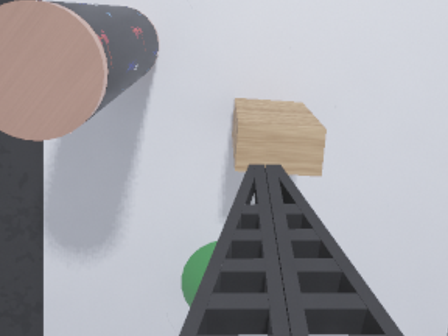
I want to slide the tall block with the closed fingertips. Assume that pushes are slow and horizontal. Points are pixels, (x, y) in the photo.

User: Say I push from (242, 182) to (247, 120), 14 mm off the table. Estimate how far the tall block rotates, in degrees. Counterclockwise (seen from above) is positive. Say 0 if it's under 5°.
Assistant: -28
